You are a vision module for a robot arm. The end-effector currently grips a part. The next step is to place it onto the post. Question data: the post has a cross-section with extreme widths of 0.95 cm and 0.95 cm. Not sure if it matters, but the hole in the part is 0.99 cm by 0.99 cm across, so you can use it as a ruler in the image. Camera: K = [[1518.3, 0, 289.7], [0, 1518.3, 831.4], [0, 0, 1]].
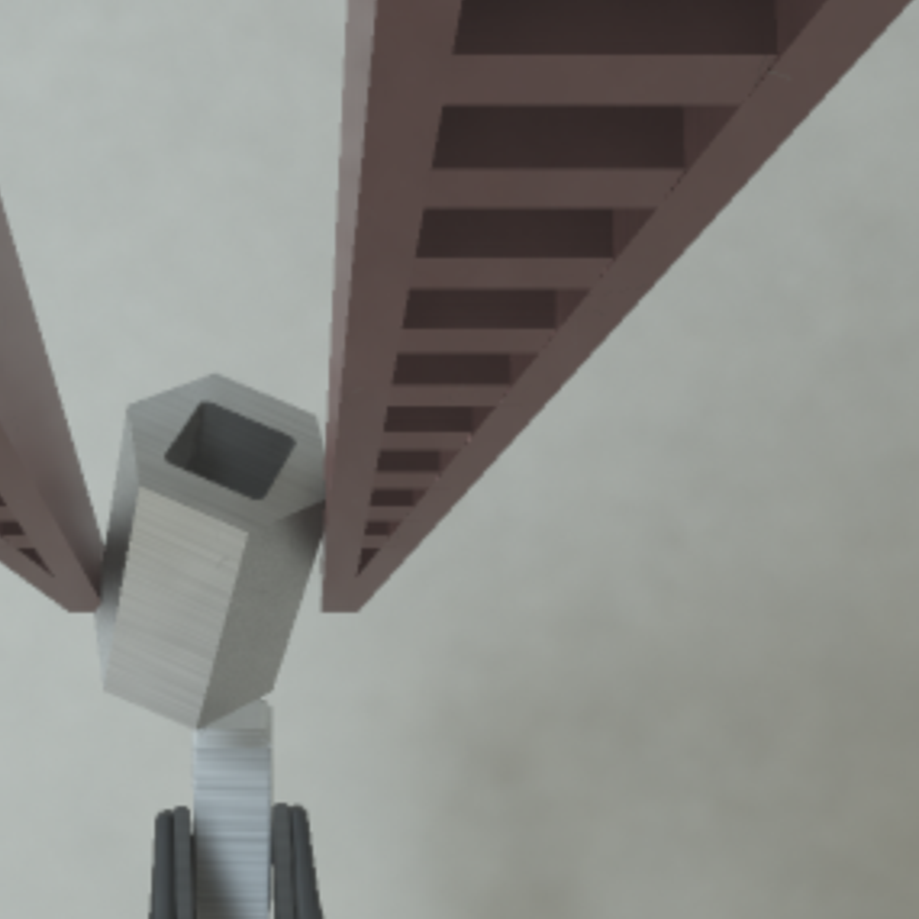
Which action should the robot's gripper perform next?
Swing the part's rear end 10 degrees left and 19 degrees away from the camera, pivoting on its leading end. Roll it 20 degrees counterclockwise, as seen from its rear end. Move the part 6 mm right and 10 mm away from the camera. Then guide it straight on.
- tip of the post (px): (232, 714)
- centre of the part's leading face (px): (182, 654)
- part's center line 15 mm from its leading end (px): (205, 557)
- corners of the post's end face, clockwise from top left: (200, 696), (265, 696), (266, 732), (198, 732)
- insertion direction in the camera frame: [-0.02, 0.80, 0.60]
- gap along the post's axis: 14 mm
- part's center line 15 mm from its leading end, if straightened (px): (179, 526)
